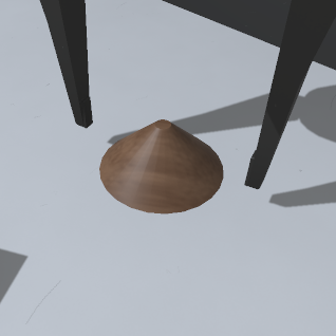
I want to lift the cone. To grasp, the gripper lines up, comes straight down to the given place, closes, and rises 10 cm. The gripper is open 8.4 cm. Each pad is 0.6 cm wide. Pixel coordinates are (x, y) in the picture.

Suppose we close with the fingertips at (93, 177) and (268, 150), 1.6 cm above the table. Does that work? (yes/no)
no
